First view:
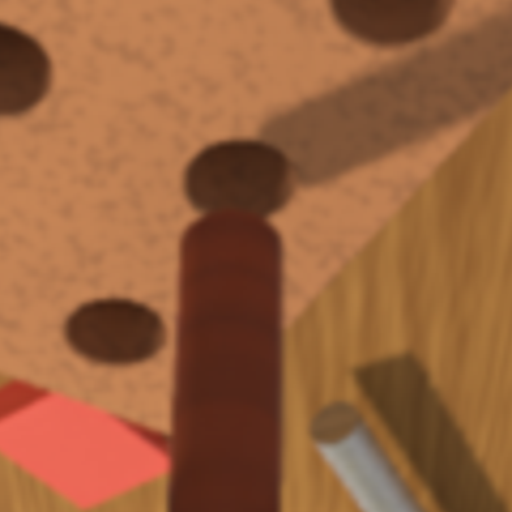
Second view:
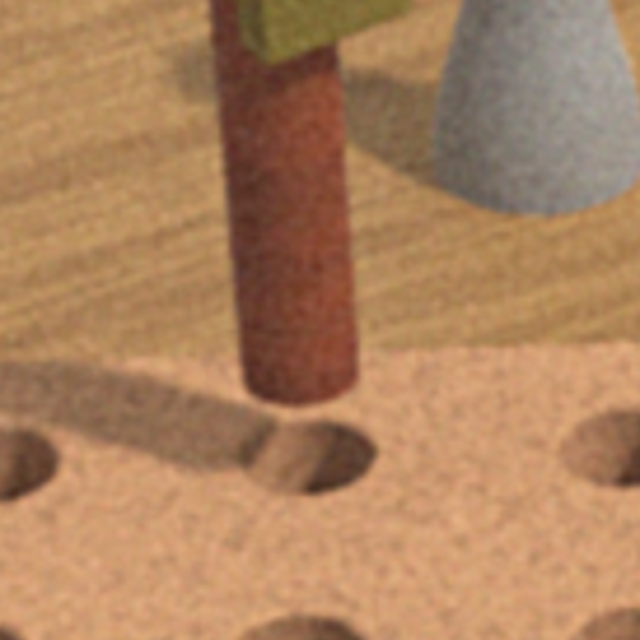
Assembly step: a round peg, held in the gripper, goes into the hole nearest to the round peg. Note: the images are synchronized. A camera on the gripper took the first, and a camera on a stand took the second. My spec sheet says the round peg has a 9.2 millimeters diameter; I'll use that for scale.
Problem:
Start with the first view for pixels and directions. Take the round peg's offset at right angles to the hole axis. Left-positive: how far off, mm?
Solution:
0.7 mm
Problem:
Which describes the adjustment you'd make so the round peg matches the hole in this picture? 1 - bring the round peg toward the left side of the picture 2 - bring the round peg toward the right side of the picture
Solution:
2
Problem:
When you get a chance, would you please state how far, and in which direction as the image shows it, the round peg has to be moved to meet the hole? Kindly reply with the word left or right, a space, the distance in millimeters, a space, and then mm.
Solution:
right 0.7 mm
